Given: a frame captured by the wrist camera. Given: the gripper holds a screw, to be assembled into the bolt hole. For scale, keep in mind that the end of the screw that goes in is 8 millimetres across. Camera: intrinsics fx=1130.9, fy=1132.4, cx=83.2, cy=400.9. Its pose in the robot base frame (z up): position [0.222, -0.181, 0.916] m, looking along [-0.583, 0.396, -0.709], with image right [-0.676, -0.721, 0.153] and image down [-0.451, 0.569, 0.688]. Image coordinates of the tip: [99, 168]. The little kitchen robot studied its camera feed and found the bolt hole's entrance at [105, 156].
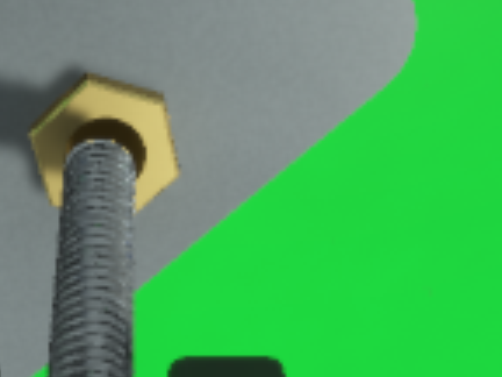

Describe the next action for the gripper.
Swing the screw's rear end 2° right and 8° closer to the camera, pivoting on its tip. Move the screw 0.7 mm right. Then guide it straight in.

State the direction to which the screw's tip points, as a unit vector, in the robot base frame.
[-0.14, -0.13, -0.98]

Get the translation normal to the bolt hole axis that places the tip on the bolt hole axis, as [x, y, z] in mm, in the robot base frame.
[-0.7, -0.4, 0.1]

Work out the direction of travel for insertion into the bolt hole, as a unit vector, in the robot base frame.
[-0.22, 0.00, -0.98]
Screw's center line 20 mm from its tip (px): [94, 278]
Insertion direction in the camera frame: [0.00, -0.57, 0.82]
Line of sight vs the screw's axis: 32°
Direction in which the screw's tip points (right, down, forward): [0.03, -0.69, 0.73]
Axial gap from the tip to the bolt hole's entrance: 3.9 mm
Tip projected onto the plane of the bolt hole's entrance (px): [99, 154]
